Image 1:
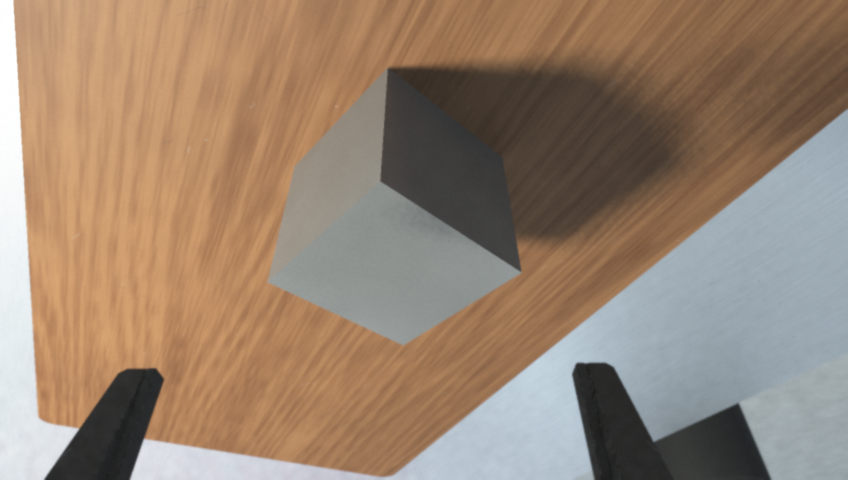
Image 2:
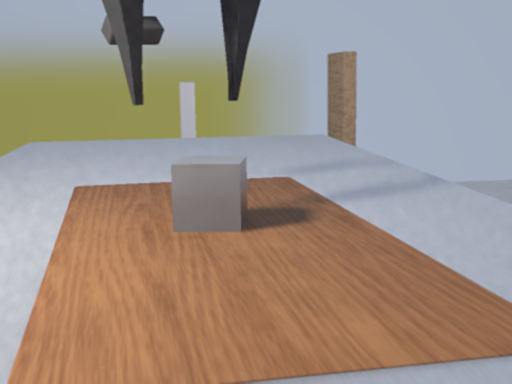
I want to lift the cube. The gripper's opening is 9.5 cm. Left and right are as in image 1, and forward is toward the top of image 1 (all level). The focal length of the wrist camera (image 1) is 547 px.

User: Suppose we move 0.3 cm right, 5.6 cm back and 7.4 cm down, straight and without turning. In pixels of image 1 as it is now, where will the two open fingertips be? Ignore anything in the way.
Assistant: (277, 274) and (516, 271)

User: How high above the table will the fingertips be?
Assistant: 3.6 cm

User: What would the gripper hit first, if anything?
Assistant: Nothing
